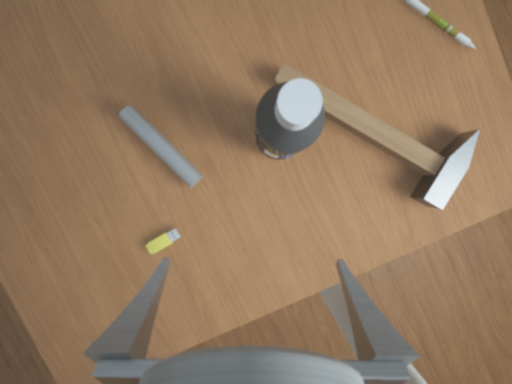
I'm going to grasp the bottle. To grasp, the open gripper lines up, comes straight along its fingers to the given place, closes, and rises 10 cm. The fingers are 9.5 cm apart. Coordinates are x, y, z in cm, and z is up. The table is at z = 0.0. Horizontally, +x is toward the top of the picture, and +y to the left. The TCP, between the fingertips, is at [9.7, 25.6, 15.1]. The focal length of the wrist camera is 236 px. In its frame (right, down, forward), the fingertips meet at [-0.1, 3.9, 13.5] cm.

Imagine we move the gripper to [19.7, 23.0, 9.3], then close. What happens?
It's held firmly, and lifts cleanly.

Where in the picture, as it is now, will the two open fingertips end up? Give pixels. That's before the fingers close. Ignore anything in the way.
[226, 108] and [347, 110]

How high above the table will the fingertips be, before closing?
9.3 cm

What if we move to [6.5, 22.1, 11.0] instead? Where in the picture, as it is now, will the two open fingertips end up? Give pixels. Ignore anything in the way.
[238, 281] and [363, 283]

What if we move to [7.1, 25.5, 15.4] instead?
[171, 307] and [339, 308]
